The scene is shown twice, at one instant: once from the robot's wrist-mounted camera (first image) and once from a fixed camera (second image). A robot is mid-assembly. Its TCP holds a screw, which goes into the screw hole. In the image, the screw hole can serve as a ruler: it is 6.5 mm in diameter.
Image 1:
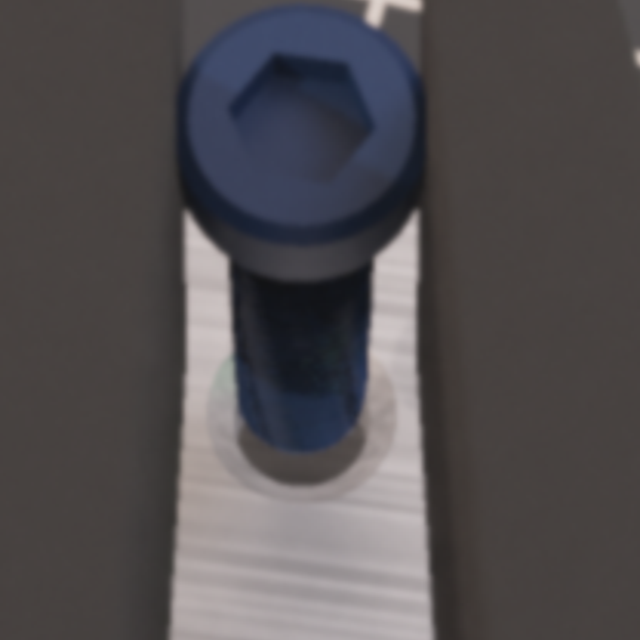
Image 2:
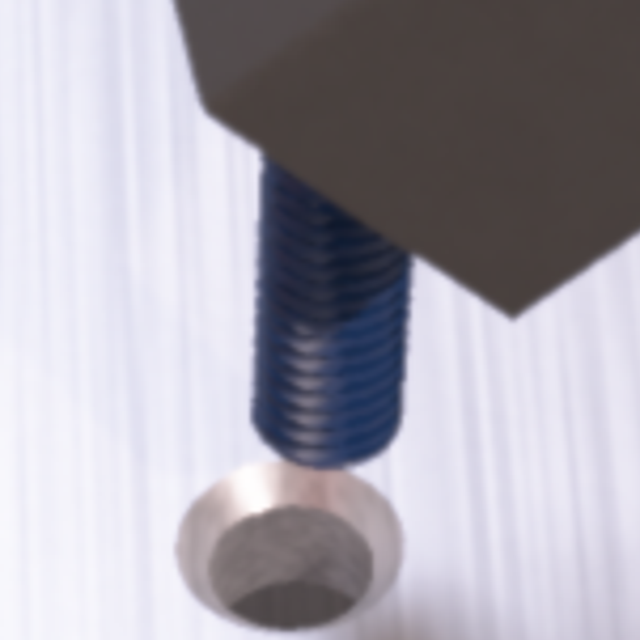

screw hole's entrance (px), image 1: [301, 412]
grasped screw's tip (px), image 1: [301, 392]
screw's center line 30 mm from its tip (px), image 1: [301, 159]
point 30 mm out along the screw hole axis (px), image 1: [301, 152]
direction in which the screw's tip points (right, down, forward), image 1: [0.00, 0.40, 0.92]
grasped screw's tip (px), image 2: [326, 417]
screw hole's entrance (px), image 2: [290, 546]
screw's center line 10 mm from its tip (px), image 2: [336, 236]
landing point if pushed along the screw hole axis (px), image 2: [331, 540]
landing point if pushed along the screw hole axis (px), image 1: [301, 445]

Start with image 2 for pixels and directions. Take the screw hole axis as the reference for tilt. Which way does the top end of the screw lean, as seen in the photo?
Right

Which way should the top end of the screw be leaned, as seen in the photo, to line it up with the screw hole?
Left

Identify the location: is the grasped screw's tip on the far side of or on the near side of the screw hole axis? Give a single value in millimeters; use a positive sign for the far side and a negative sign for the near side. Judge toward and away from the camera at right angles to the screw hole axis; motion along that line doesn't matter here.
0
